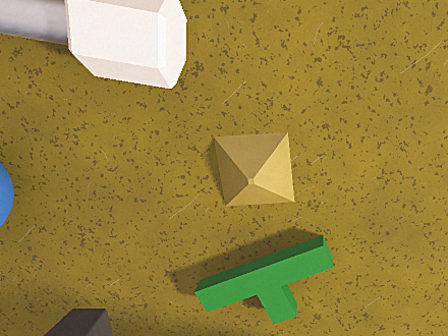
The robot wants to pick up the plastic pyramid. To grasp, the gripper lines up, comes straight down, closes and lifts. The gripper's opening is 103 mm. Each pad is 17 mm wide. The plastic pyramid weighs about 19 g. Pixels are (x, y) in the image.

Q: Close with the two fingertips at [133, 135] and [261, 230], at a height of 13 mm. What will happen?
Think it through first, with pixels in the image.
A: Way in: clear.
Between the pads: nothing. They close 2 mm short of it.
Answer: The fingers miss it, and close on air.
